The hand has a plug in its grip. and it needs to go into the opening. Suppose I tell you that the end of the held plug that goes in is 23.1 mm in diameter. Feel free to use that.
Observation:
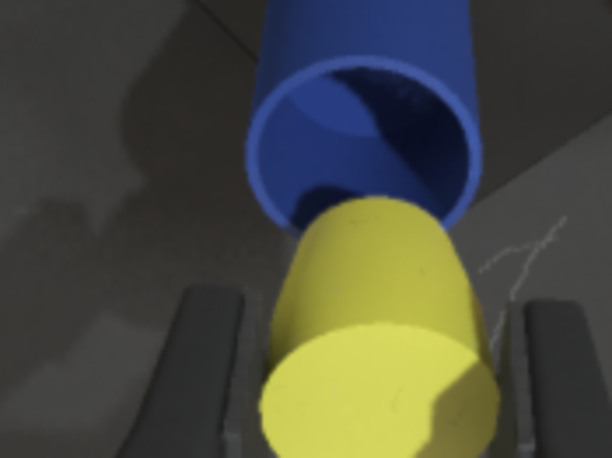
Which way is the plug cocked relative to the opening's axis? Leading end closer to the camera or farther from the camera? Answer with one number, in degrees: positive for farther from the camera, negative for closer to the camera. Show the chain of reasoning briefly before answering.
If it were straight, the plug would be seen about 38° from end-on
It's seen about 38° from end-on
Its back end leans 38 - 38 = 0°
So: 0
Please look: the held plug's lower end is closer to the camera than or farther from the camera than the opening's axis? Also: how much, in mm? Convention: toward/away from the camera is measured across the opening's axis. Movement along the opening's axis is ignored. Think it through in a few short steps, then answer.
Leading end at (375, 262), opening at (364, 164)
Gap along the axis ≈ 4.4 mm
Pushed straight in, it lands at (375, 239)
Its miss has a component of 74.7 px farther from the camera
Scale that way ≈ 7.25 px/mm
Offset = 74.7 / 7.25 = 10.3 mm
So: 10.3 mm farther
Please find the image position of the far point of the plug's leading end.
(373, 320)
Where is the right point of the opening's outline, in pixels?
(469, 167)
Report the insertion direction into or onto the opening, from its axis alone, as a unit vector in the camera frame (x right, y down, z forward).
[-0.01, -0.72, 0.70]
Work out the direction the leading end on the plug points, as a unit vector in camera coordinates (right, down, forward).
[-0.05, -0.73, 0.69]
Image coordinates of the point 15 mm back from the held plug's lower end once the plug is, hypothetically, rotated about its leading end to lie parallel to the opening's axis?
(373, 348)
